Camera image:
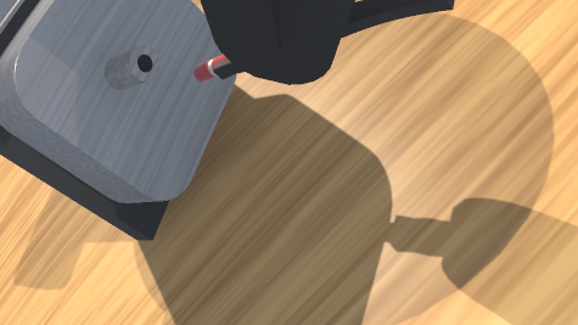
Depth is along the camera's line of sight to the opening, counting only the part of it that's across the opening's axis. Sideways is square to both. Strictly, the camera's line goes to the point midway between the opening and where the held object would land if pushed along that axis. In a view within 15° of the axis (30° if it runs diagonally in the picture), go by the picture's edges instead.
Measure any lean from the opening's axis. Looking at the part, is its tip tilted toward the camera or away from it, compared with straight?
away
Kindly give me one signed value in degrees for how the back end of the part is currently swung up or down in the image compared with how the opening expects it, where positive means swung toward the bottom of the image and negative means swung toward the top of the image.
-5.4°
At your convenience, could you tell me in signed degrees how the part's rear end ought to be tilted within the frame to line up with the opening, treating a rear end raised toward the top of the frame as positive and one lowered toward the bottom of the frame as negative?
-5.4°
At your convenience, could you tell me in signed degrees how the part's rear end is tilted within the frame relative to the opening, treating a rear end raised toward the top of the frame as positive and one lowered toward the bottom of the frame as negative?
+5.4°
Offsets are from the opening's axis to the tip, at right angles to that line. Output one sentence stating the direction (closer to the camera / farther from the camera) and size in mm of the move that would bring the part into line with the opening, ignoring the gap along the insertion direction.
Move it 4 mm closer to the camera.
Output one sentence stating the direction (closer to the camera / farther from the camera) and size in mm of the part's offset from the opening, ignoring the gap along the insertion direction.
The part is 4 mm farther from the camera.
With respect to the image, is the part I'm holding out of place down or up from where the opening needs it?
down
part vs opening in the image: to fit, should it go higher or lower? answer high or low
high
